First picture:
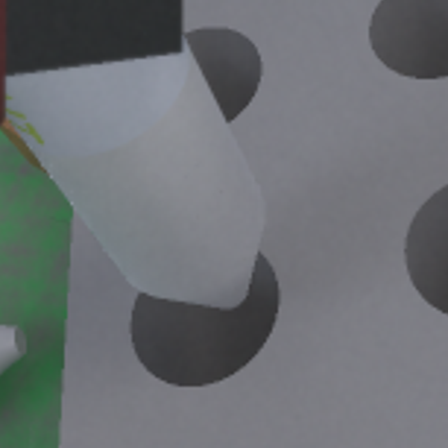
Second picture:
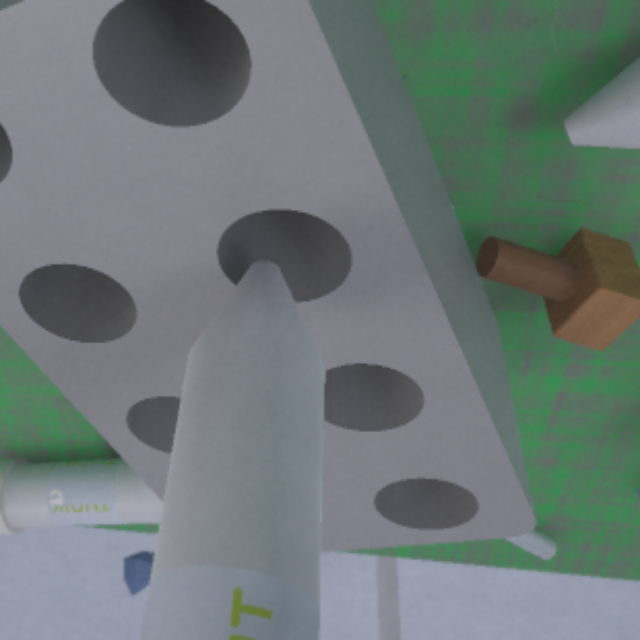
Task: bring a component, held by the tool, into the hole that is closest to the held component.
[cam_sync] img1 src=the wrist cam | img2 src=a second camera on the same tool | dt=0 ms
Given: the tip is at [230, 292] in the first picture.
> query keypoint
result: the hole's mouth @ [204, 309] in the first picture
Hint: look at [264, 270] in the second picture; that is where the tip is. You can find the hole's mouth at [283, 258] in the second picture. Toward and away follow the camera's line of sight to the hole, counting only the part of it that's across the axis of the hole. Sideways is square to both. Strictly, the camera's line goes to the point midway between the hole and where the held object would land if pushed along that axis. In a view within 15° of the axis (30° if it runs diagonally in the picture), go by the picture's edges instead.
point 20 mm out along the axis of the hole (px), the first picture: [167, 262]
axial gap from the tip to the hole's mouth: 0.3 mm
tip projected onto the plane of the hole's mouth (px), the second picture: [265, 269]
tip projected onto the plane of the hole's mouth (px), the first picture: [231, 293]

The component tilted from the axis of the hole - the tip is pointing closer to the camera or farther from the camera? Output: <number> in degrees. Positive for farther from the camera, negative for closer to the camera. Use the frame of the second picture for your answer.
-3

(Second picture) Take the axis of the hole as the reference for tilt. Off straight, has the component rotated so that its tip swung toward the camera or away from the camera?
Toward the camera

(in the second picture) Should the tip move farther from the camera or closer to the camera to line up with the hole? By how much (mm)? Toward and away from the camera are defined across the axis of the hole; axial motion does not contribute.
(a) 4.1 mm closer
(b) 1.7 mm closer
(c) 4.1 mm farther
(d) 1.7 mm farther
a

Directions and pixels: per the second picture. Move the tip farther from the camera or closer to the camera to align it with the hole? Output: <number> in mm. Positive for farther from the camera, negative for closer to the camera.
-4.1

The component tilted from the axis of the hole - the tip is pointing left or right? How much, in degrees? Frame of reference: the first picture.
left, 3 degrees

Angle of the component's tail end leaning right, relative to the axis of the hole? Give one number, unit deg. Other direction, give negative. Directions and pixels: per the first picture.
3

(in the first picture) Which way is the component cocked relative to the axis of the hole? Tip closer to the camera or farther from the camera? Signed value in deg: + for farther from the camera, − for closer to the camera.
-2
